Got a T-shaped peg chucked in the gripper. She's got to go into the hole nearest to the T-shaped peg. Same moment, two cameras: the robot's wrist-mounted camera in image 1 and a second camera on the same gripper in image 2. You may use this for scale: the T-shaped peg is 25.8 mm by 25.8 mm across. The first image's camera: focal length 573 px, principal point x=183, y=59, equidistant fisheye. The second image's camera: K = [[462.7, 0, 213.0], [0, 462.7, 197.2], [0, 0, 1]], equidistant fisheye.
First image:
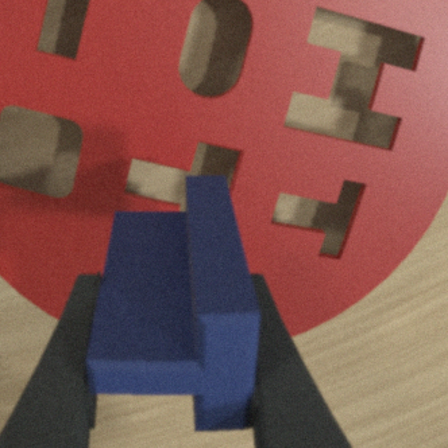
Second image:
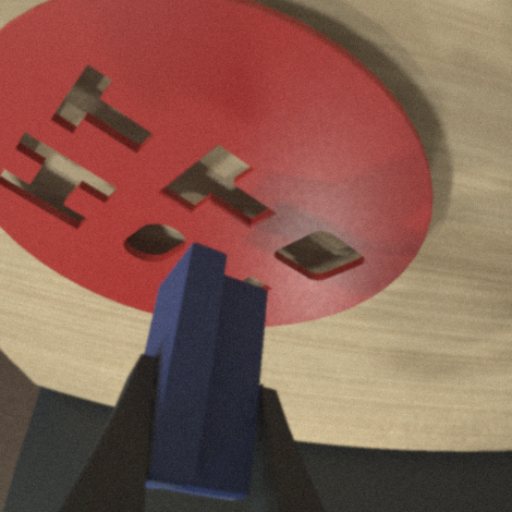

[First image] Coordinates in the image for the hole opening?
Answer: x=178, y=188
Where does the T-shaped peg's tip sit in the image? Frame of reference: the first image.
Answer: x=169, y=223
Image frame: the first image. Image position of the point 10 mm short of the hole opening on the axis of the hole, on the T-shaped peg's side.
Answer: x=180, y=201
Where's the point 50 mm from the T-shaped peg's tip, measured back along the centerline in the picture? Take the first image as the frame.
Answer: x=171, y=358
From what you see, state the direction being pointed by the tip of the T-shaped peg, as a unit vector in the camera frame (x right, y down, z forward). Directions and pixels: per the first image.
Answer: [-0.03, -0.18, 0.98]
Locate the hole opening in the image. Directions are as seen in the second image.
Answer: x=226, y=196
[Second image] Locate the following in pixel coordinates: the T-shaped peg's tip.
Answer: x=219, y=278
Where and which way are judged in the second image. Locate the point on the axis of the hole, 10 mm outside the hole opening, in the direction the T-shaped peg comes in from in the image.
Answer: x=220, y=223
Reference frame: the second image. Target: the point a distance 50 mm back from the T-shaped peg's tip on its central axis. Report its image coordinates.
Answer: x=191, y=464
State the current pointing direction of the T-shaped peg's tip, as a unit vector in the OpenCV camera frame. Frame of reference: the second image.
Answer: [0.13, -0.74, 0.66]
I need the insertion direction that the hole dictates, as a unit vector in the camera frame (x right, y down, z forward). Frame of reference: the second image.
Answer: [0.18, -0.76, 0.62]
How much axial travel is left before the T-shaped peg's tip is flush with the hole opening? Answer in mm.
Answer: 26 mm
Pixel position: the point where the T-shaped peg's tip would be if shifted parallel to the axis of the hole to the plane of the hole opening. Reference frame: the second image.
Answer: x=234, y=202
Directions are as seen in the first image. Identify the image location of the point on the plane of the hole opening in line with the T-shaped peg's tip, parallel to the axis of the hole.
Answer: x=166, y=186
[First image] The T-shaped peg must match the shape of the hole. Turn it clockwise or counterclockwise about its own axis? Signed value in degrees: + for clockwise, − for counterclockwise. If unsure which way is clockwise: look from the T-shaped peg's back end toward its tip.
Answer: 14.1
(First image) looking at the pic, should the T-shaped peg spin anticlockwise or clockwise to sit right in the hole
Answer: clockwise
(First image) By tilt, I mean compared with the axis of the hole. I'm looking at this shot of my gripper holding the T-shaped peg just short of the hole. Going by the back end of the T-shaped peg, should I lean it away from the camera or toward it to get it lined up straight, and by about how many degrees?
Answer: Toward the camera, 3.1°
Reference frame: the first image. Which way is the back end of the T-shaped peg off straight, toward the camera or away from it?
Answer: Away from the camera, by 3.1°.
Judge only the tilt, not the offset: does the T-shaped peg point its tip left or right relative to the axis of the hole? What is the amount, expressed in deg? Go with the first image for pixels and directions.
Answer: Right, 1.8°
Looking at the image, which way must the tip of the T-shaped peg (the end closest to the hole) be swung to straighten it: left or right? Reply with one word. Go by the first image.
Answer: left
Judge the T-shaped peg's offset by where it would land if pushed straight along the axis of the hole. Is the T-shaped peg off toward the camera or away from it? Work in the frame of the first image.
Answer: toward
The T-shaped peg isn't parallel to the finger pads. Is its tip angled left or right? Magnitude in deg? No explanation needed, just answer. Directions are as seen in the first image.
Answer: Left, 0.2°
